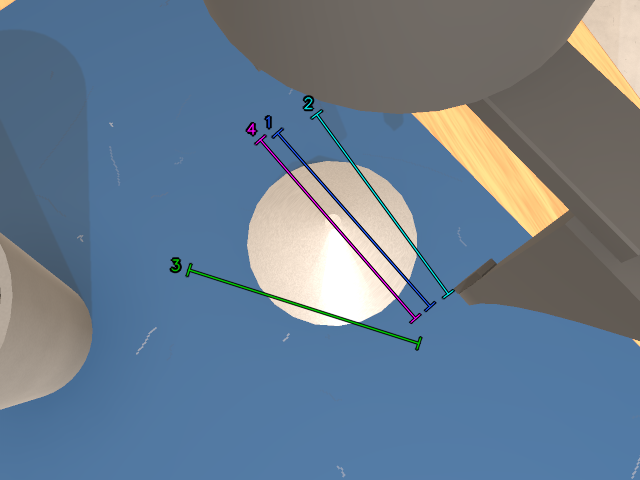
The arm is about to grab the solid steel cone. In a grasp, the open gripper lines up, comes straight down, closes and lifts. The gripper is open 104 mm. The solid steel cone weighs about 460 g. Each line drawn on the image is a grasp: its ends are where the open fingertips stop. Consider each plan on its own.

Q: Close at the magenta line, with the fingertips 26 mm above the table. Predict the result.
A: It slips out of the fingers as they lift.

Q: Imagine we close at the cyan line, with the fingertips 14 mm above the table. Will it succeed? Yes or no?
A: No
